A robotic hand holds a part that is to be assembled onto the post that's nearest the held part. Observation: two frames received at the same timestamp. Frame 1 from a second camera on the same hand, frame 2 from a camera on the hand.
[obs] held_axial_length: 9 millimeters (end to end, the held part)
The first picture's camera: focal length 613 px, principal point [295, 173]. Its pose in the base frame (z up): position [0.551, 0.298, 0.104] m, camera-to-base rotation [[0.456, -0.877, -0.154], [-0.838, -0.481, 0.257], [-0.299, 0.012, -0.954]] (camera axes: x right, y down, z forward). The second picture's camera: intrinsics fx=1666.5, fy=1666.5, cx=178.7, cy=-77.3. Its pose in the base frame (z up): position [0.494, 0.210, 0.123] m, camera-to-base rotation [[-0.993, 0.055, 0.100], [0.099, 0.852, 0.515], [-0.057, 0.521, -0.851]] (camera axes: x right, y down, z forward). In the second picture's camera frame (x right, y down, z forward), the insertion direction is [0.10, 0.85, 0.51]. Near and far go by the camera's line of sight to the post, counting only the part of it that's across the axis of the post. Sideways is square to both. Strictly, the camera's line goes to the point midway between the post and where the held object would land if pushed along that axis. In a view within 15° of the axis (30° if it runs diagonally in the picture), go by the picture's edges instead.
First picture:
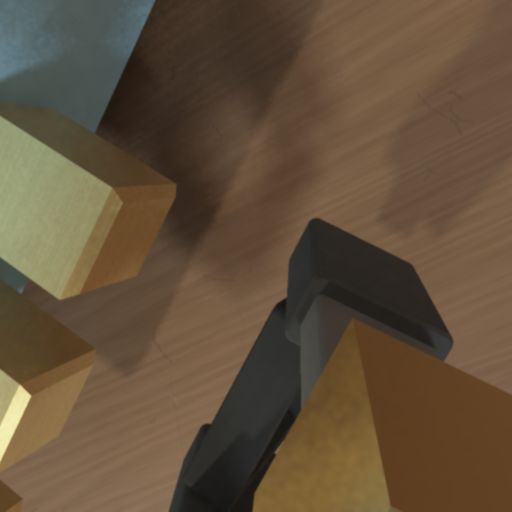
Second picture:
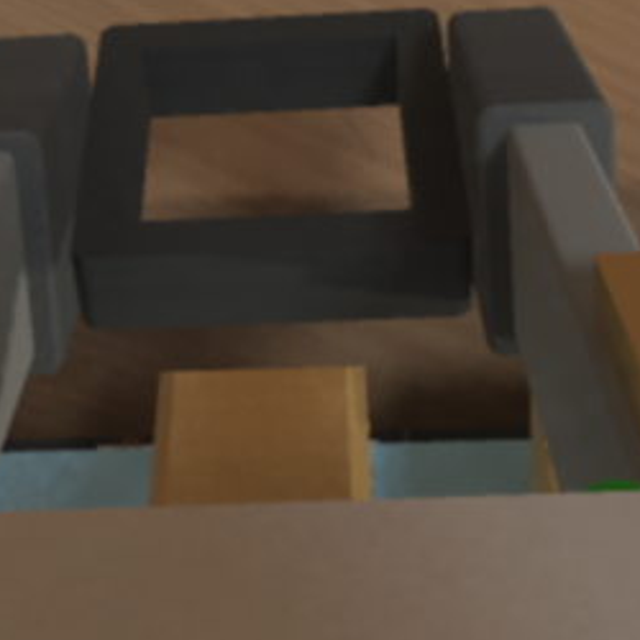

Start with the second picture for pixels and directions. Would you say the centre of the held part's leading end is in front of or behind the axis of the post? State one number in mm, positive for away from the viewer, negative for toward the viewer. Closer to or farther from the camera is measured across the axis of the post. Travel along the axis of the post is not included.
-1.7

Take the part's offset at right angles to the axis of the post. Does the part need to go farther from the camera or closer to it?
Farther from the camera, by 1.7 mm.

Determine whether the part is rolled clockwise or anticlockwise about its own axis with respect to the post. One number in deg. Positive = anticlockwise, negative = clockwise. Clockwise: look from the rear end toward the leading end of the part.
1

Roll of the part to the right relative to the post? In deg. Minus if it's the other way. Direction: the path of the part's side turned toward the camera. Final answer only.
1

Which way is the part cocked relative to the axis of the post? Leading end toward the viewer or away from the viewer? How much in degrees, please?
1° away

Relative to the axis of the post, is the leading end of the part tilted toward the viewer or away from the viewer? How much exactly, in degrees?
1° away
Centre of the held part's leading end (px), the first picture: [265, 361]
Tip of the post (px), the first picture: [130, 242]
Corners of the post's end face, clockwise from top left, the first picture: [122, 202], [175, 197], [136, 276], [79, 294]
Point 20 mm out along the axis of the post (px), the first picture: [213, 297]
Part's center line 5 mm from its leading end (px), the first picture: [288, 378]
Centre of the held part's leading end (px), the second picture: [274, 194]
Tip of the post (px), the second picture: [258, 437]
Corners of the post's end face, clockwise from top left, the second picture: [175, 372], [346, 367], [351, 508], [164, 512]
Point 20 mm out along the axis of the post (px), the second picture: [244, 298]
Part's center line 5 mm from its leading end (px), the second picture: [271, 154]
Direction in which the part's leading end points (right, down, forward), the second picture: [0.10, 0.85, 0.53]
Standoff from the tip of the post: 34.5 mm
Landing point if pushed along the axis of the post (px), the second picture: [297, 446]
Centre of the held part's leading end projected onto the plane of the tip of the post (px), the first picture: [117, 261]

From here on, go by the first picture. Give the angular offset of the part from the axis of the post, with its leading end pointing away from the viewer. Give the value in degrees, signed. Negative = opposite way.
1
